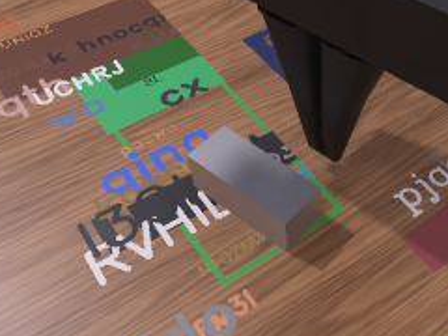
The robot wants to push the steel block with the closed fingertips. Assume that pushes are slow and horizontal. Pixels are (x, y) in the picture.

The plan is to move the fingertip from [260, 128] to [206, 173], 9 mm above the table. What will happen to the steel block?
It slides, and turns counterclockwise by about 35° (seen from above).
